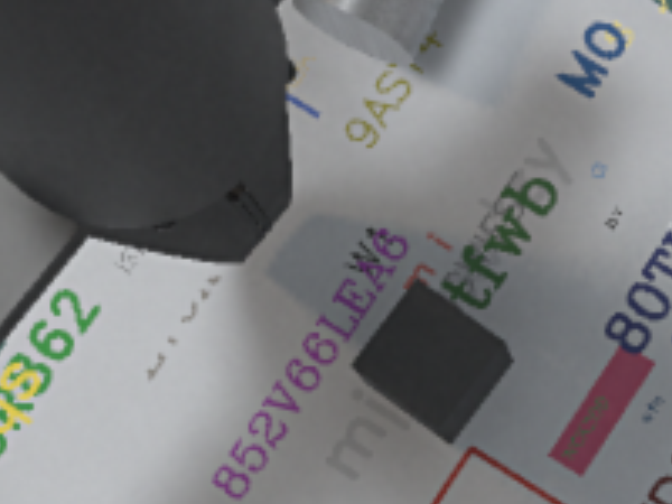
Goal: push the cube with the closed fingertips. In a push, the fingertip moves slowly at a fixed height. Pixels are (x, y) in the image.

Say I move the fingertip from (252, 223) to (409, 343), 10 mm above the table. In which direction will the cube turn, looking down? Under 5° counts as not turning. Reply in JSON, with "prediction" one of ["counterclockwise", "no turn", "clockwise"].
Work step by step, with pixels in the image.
In the image, it goes mostly right.
The center of mass is at (434, 363).
The push's line passes through the center of mass.
Pushing right, through the center of mass, slides it with almost no turn.
Answer: {"prediction": "no turn"}
